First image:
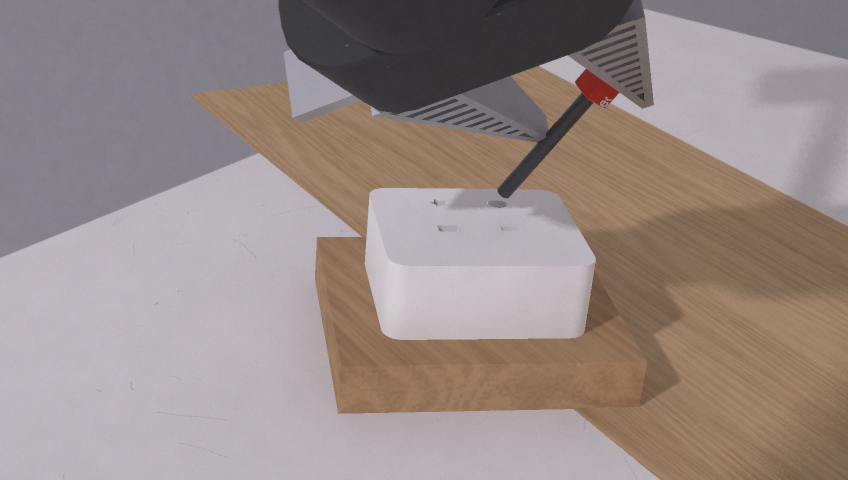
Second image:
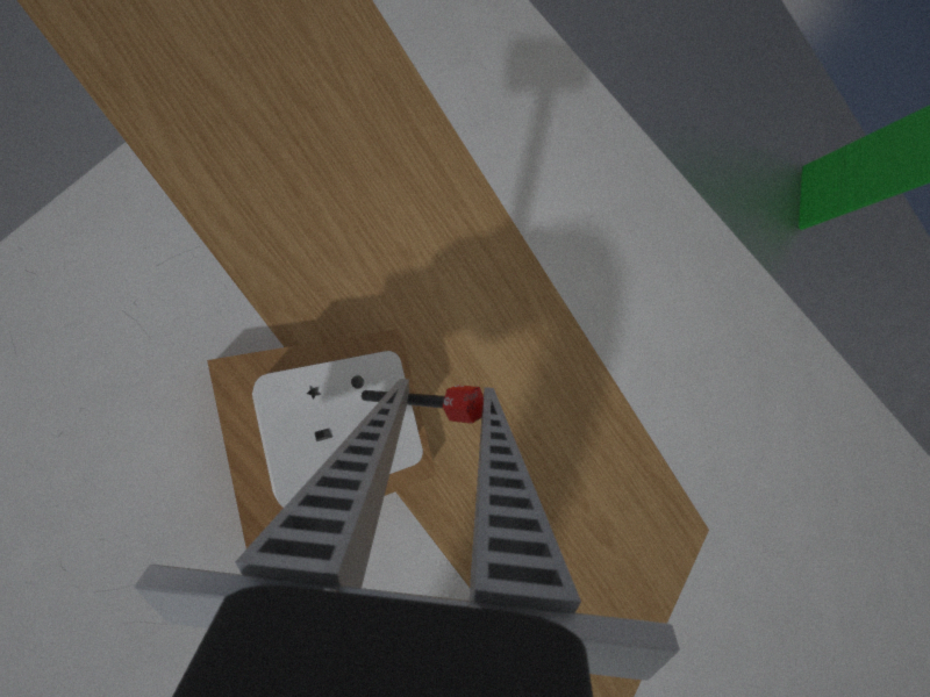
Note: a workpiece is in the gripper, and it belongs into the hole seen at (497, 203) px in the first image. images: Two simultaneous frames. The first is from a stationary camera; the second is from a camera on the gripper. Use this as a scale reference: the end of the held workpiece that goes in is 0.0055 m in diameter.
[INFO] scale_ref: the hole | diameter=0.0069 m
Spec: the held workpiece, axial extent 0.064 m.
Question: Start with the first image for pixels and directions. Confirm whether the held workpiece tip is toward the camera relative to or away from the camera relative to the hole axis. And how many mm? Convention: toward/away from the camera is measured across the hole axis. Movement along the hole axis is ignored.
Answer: toward, 7.5 mm
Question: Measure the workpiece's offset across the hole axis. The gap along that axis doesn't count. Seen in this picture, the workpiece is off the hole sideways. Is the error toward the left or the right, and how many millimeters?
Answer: Toward the right, 1.4 mm
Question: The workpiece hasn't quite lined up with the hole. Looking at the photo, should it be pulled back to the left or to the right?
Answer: It should be pulled back to the left.
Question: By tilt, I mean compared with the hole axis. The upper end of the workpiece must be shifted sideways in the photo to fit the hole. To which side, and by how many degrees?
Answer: Left, 30°
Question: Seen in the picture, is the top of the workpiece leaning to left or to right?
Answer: right
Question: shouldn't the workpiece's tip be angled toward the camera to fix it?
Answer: yes
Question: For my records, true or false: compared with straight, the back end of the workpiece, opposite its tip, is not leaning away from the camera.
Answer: True
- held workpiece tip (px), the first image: (502, 194)
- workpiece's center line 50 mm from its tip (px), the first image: (588, 96)
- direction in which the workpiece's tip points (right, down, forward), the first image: [-0.56, 0.65, 0.52]
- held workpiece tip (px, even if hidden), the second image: (364, 395)
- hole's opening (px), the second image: (358, 381)
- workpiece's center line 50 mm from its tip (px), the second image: (448, 402)
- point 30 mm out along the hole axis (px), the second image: (374, 374)
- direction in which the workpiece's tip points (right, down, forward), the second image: [-0.86, 0.00, 0.51]
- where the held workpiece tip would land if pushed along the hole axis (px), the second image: (360, 396)
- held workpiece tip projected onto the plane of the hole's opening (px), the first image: (500, 212)
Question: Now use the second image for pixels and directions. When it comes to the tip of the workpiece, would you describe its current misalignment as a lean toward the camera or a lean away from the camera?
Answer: Toward
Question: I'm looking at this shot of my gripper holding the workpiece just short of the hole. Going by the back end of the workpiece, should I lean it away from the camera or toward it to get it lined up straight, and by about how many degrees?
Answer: Toward the camera, 26°
